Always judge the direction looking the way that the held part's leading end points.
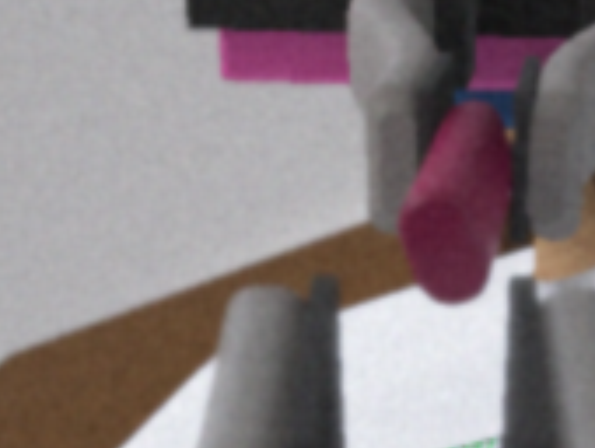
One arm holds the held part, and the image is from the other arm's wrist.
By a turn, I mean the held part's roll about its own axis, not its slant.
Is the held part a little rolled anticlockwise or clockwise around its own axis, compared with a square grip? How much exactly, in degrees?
Clockwise, 19°
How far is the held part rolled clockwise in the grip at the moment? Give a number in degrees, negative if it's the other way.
+19
